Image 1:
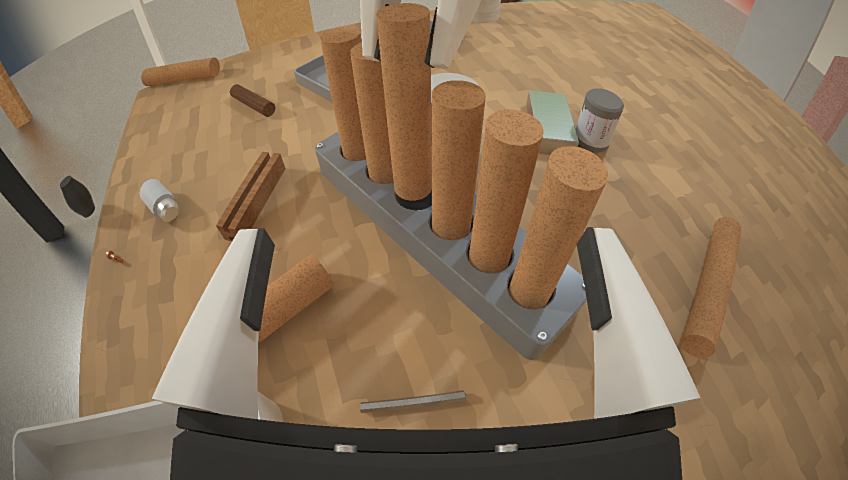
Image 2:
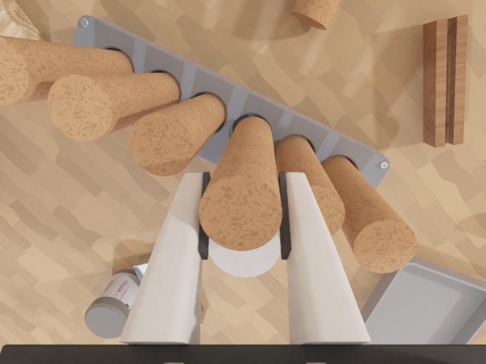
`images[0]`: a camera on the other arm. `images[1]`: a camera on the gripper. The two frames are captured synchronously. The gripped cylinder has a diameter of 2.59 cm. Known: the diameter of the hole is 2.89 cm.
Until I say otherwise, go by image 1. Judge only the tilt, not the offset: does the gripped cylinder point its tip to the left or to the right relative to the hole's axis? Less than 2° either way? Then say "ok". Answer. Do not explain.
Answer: ok
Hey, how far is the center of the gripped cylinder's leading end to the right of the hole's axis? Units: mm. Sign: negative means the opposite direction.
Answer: -2.2
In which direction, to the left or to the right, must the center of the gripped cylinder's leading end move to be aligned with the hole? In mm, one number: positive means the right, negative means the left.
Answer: 2.2
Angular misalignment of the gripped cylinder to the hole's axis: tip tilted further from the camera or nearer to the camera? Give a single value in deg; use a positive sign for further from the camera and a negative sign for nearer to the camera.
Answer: -0.5
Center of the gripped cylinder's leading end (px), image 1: (413, 186)
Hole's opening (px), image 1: (416, 193)
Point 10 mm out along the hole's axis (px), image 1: (416, 183)
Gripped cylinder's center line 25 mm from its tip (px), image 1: (411, 159)
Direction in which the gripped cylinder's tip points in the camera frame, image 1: [0.02, 0.59, 0.81]
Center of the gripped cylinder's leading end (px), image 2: (252, 135)
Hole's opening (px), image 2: (250, 135)
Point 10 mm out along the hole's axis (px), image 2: (249, 137)
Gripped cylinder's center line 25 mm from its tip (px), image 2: (251, 144)
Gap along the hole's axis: 7.3 mm
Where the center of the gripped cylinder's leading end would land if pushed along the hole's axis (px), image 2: (253, 133)
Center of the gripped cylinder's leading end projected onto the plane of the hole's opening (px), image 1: (413, 193)
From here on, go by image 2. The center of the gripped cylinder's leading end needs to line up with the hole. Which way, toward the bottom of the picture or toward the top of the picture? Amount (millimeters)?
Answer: 0.8 mm down
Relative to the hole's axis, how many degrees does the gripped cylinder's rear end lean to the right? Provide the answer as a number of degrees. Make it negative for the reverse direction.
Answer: 0.6
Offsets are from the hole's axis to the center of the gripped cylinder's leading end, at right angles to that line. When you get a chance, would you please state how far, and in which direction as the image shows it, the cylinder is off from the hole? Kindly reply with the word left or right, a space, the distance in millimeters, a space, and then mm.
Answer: right 2.0 mm
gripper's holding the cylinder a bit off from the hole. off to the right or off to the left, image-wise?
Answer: to the right
